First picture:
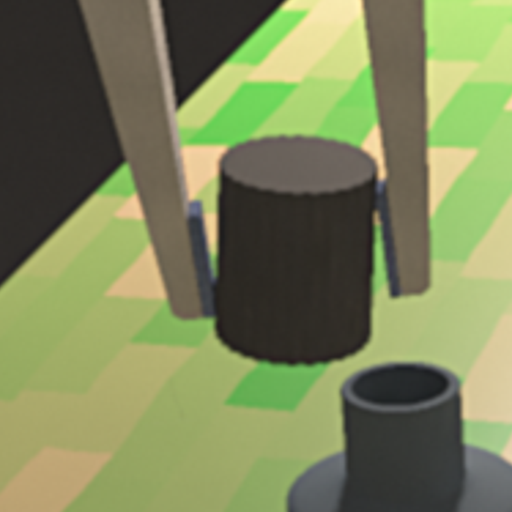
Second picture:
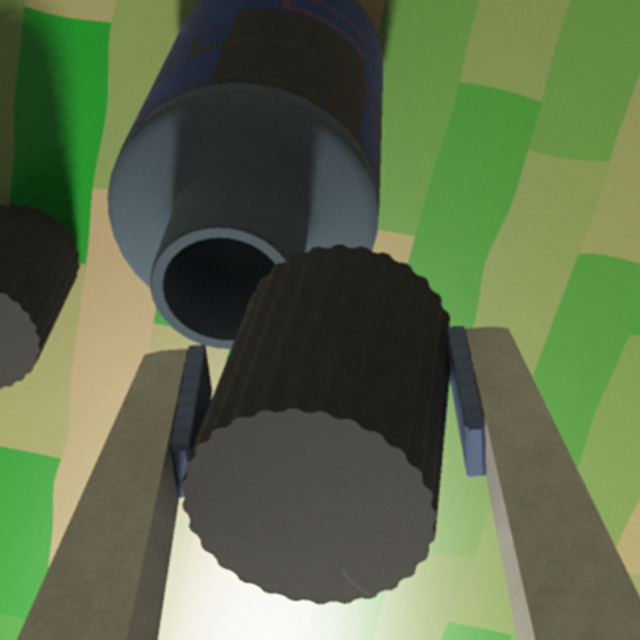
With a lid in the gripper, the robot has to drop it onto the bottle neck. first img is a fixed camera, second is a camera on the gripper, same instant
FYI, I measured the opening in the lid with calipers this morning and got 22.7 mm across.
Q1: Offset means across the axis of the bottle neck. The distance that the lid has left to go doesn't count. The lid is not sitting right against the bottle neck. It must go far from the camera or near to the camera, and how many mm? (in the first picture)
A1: Near to the camera, by 1.1 mm.
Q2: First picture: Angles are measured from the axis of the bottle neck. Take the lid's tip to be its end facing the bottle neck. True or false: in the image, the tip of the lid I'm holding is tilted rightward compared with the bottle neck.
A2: False
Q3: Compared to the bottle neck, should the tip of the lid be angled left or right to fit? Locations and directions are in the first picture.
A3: Right.
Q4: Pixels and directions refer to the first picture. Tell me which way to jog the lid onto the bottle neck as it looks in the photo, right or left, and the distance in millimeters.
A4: Right, 18.1 millimeters
